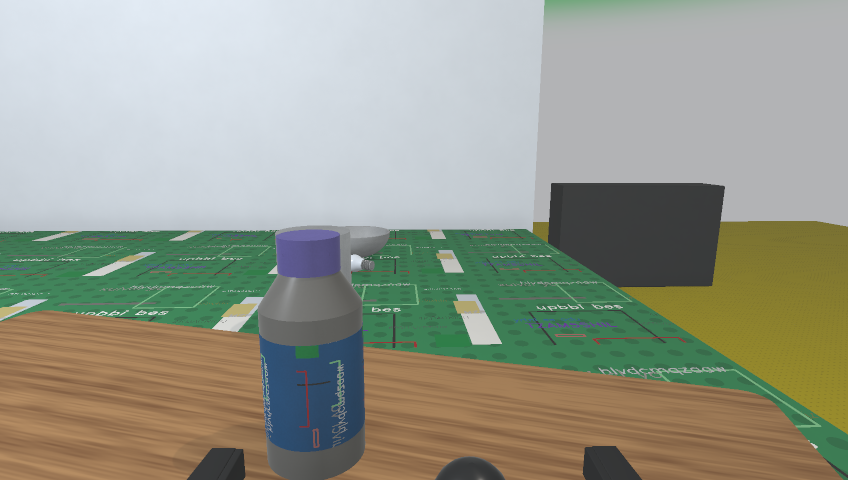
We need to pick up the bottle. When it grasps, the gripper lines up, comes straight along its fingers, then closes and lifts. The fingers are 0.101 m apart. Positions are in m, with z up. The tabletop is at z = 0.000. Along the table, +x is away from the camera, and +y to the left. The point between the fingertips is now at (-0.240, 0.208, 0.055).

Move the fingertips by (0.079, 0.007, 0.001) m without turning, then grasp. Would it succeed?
No
